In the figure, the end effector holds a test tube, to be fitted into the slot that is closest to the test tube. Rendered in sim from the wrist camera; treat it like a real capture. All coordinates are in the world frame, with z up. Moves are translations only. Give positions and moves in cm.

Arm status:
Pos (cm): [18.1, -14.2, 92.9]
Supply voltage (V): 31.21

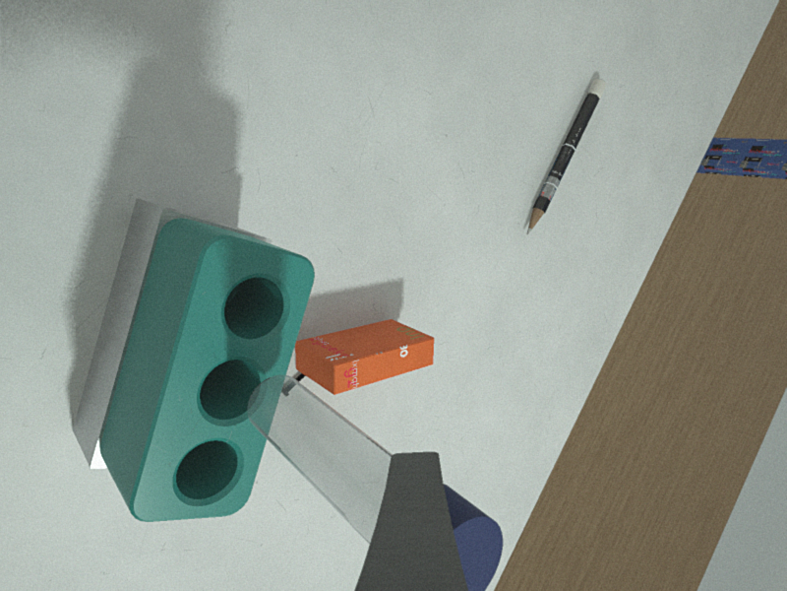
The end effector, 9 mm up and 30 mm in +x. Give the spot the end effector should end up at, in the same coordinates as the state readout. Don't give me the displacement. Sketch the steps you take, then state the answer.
Now at [18.1, -14.2, 92.9]
Move by [3.0, 0.0, 0.9]
x: 18.1 + 3.0 = 21.1
y: -14.2 + 0.0 = -14.2
z: 92.9 + 0.9 = 93.8
So: [21.1, -14.2, 93.8]

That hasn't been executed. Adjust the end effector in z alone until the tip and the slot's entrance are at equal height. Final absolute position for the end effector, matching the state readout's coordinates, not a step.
[18.1, -14.2, 91.2]
